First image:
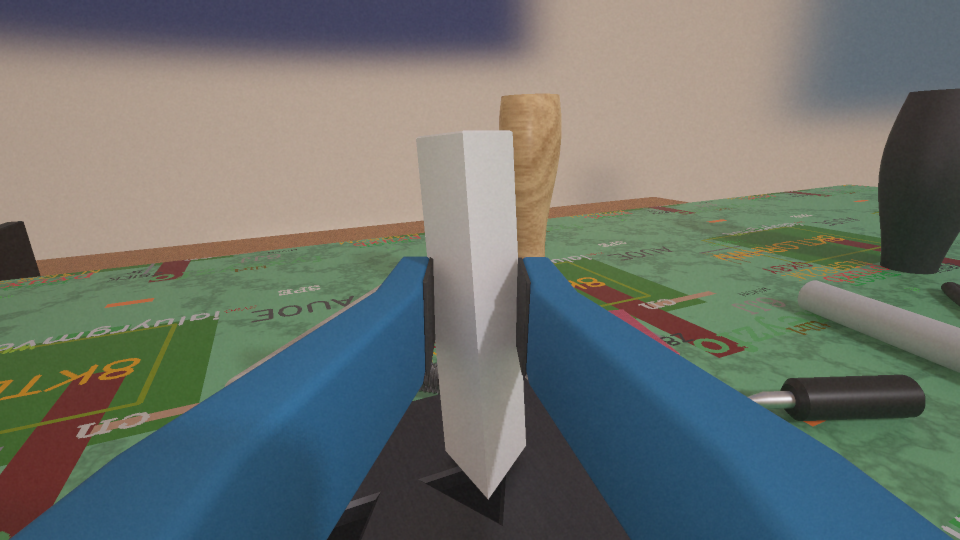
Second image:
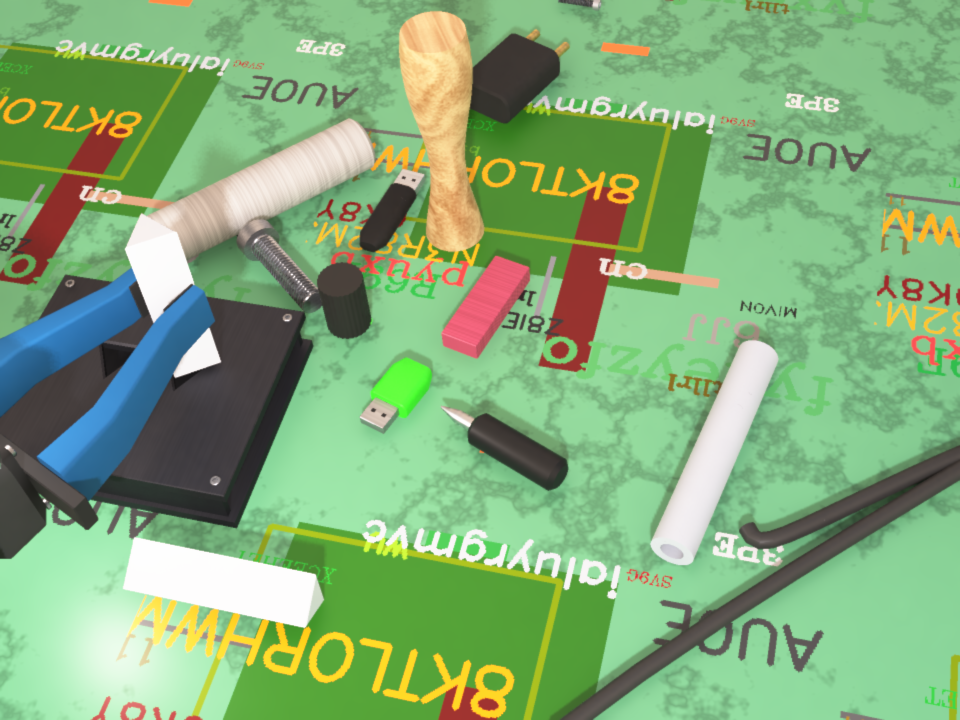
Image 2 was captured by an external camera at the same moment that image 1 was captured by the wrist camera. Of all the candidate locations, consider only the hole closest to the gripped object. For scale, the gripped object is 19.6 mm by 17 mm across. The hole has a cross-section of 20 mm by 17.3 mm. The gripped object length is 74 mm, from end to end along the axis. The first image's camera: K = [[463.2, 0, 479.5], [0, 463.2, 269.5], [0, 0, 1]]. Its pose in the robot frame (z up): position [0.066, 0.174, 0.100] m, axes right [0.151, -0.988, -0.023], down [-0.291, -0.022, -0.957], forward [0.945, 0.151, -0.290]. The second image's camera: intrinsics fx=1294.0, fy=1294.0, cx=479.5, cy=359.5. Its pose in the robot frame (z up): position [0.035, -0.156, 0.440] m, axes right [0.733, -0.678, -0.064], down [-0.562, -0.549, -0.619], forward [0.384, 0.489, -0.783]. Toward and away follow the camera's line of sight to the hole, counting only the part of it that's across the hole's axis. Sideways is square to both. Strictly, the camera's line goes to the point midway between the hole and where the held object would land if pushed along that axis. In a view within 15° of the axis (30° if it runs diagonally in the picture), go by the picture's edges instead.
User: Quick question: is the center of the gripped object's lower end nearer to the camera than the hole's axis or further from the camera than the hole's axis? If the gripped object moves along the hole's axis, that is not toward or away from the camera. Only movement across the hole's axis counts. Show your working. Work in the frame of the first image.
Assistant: The first image: lower end at (486, 464), hole at (475, 482)
The second image: lower end at (194, 361), hole at (185, 366)
Let g be the gap along the axis, d the offset away from the first image's camera, and s the offset to the right in the first image
s ≈ 2.5 mm
In the first image it looks 3.7 mm out along the axis: 0.75 g + 0.66 d - 0.01 s = 3.7
In the second image it looks 4.4 mm across the axis (right is positive): 0.88 d + 0.47 s = 4.4
Solving: g = 1.7 mm, d = 3.7 mm
Answer: further
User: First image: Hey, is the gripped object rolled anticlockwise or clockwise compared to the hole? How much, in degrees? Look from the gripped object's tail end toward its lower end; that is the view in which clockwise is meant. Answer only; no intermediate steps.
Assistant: clockwise, 23°
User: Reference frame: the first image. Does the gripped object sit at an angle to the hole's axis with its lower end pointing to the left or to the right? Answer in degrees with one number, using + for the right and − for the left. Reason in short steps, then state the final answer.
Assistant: Lower end at (486, 464)
50 mm back along its center line: (472, 254)
If it were straight, that would be at (481, 256)
The difference has a component of 9.6 px to the left
At about 4.95 px/mm, that's 9.6 / 4.95 = 1.9 mm
Its tail end leans asin(1.9 / 50) = 2° that way, so its lower end points to the right
Answer: 2
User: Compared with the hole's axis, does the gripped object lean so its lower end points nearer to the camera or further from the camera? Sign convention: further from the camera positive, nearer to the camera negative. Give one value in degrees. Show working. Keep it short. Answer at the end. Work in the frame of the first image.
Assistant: If it were straight, the gripped object would be seen about 50° from end-on
It's seen about 52° from end-on
Its tail end leans 52 - 50 = 2° further from the camera, so its lower end points nearer to the camera
Answer: -2
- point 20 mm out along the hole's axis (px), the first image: (473, 405)
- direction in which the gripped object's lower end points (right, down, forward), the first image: [0.06, 0.96, 0.26]
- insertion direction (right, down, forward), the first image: [0.02, 0.96, 0.29]
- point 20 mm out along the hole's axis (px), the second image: (173, 336)
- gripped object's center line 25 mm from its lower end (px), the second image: (180, 320)
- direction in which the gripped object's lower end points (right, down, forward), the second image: [0.07, 0.66, 0.75]
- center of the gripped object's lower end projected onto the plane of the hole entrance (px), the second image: (195, 363)
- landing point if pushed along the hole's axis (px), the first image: (486, 470)
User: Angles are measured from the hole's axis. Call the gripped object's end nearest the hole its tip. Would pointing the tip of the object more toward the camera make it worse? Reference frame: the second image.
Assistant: Yes
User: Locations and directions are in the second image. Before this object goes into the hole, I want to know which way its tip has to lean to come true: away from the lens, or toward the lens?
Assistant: Away from the lens
